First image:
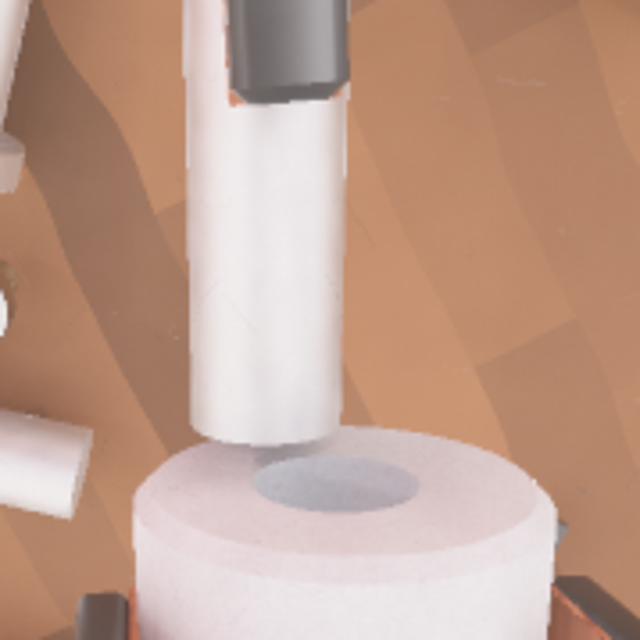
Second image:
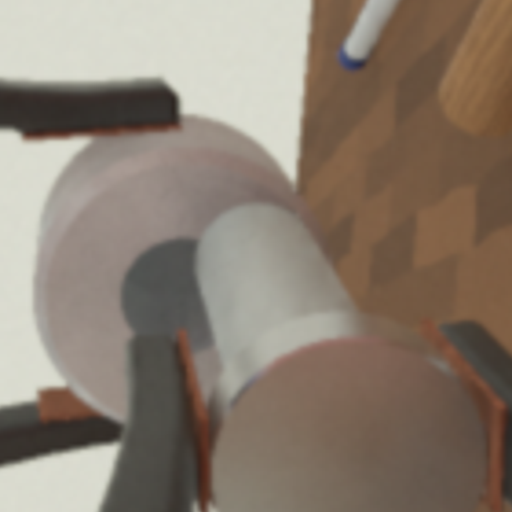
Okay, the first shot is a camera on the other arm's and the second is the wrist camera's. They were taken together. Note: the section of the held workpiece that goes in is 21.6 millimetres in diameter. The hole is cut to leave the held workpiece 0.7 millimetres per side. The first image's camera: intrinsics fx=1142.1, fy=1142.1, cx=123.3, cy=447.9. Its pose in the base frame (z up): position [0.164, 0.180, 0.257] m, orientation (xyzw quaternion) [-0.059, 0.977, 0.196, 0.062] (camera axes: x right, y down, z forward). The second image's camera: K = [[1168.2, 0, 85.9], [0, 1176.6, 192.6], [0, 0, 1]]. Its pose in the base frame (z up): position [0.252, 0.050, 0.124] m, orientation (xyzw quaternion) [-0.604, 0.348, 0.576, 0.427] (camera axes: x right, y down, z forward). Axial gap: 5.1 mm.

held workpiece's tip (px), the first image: (265, 421)
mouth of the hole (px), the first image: (335, 482)
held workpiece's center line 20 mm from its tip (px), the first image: (265, 286)
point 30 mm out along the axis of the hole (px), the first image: (339, 264)
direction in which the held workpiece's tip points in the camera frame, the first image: [0.04, 0.95, 0.31]
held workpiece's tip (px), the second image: (255, 261)
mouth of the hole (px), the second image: (182, 297)
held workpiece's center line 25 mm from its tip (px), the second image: (278, 313)
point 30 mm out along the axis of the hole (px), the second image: (198, 364)
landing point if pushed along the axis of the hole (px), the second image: (251, 252)
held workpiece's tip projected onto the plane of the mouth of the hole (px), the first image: (265, 454)
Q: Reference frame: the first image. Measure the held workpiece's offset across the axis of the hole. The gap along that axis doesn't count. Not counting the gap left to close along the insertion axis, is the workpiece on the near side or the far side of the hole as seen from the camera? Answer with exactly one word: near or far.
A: far
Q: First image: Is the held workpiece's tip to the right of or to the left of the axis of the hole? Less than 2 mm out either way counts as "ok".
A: left
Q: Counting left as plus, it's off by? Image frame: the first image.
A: 9.9 mm
